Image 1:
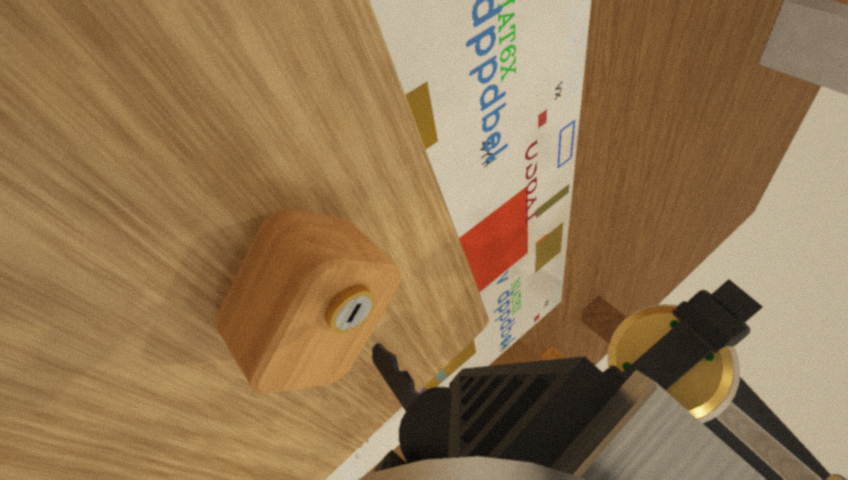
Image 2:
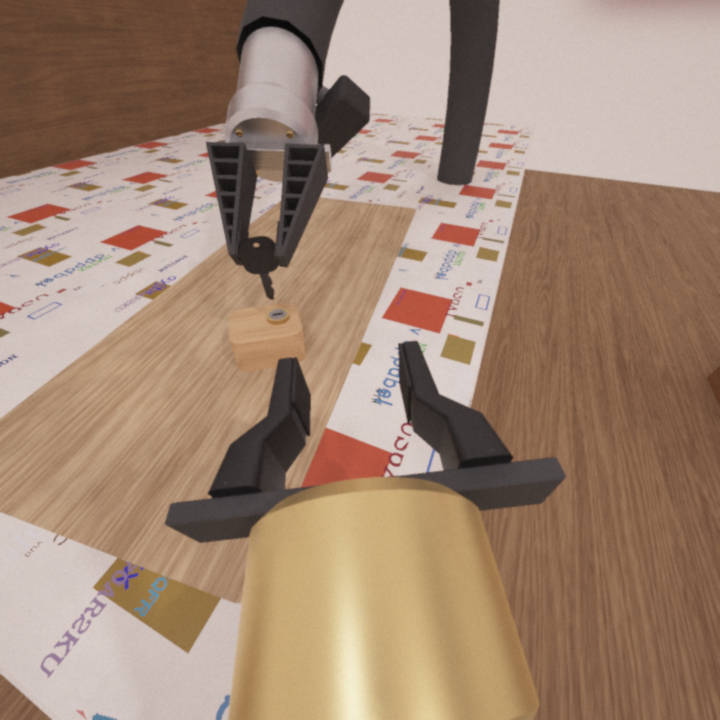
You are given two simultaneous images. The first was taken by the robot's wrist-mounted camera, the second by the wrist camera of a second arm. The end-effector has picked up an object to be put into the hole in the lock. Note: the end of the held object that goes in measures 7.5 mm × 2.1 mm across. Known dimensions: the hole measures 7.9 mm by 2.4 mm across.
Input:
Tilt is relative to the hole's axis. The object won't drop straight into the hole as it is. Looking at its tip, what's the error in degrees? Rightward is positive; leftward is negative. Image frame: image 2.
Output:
+5°
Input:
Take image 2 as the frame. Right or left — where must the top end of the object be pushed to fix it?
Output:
It must be pushed to the right.
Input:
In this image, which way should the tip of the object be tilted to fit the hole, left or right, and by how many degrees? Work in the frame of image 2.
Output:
Left, 5 degrees
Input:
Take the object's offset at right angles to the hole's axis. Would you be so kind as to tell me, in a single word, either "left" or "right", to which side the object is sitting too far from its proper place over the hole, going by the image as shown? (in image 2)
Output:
left
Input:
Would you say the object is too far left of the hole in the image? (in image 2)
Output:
Yes
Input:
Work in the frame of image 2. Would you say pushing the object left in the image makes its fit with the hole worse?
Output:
Yes
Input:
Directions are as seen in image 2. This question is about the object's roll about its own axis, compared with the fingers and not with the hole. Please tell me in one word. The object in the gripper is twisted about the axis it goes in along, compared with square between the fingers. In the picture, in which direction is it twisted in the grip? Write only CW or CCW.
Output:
CCW
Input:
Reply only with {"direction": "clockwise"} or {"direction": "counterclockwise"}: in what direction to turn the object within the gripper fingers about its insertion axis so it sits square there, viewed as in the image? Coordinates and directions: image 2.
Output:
{"direction": "clockwise"}
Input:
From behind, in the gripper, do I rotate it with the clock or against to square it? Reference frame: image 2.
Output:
with
